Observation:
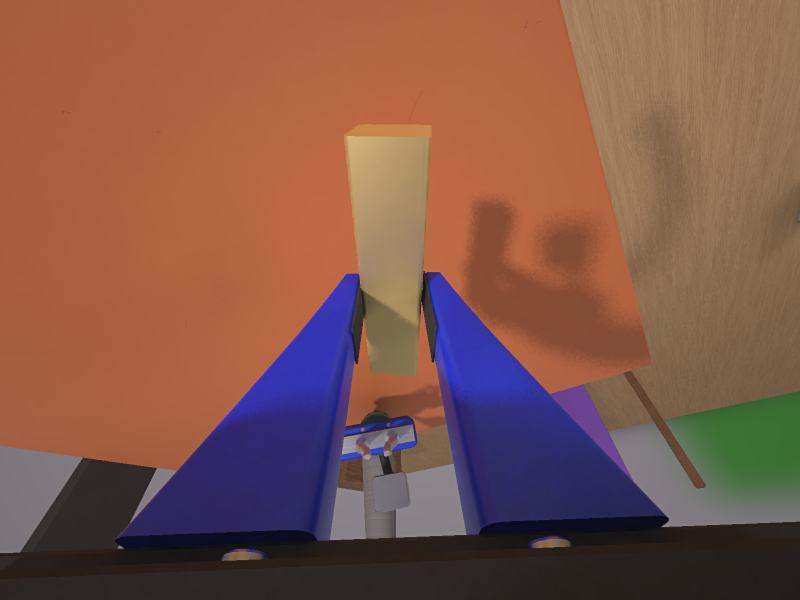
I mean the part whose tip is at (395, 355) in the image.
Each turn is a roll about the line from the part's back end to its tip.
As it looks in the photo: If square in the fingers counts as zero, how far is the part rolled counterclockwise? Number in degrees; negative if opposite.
-7
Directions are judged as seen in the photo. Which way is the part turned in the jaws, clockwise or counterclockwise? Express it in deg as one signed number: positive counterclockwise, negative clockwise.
-7
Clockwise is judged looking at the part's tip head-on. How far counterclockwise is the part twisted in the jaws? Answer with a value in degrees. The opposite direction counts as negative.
7
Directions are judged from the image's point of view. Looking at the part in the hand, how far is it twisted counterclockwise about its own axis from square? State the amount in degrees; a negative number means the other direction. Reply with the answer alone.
-7
